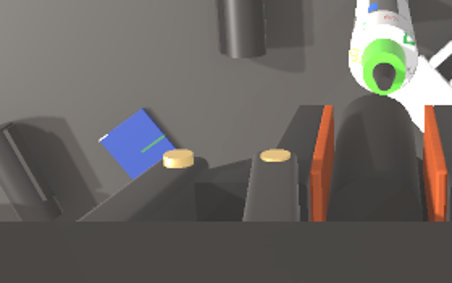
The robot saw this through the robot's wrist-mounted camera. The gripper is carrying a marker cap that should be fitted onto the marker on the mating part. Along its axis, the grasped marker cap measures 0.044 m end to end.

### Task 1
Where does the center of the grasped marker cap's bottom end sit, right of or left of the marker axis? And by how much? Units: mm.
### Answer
Left, 2 mm
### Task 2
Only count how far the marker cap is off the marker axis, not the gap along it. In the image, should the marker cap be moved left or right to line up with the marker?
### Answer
Right
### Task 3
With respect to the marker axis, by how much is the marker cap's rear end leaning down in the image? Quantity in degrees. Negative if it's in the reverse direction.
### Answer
4
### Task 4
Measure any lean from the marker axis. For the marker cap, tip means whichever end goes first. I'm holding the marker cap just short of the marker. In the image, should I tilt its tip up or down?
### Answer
Down
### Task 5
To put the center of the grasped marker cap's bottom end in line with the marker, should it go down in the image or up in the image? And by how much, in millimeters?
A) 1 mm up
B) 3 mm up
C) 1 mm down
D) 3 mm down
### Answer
B
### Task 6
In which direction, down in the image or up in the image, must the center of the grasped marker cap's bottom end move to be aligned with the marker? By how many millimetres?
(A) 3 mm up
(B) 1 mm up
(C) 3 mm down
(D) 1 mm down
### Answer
A
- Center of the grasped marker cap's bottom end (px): (375, 129)
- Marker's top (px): (384, 84)
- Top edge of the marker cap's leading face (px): (375, 93)
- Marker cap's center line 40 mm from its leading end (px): (374, 211)
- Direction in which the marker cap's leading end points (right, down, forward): [0.00, -0.37, 0.93]
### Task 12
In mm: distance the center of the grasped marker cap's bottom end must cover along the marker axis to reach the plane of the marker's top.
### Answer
Unclear when looking along the axis: probably 19 to 42 mm. A side view would help.
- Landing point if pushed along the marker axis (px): (376, 94)
